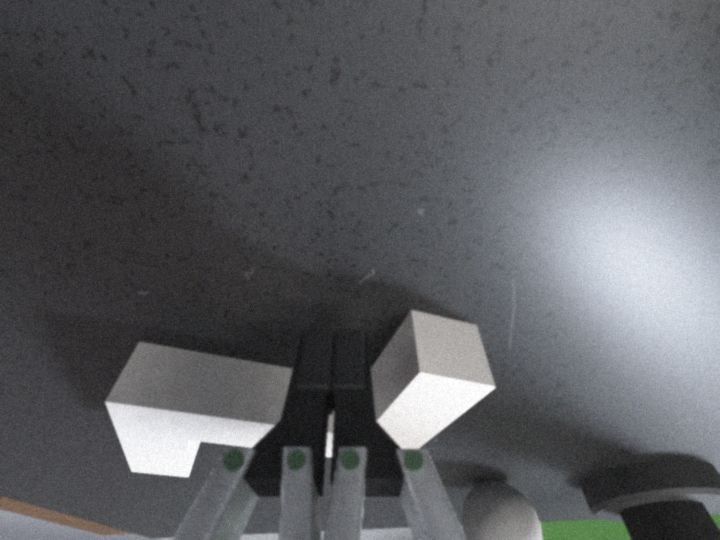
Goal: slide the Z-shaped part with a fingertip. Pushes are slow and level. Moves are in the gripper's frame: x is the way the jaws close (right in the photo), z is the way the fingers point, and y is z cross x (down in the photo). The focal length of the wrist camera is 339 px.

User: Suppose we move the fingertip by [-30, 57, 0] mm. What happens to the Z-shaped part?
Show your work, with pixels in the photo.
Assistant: The push goes from [335, 345] to [278, 416].
In the photo, it goes mostly down.
The center of mass is at [279, 408].
The push's line passes through the center of mass.
Pushing down, through the center of mass, slides it with almost no turn.
Answer: It slides along with almost no turn.

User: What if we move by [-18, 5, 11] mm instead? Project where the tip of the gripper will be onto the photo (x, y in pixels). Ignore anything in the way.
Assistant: [291, 329]
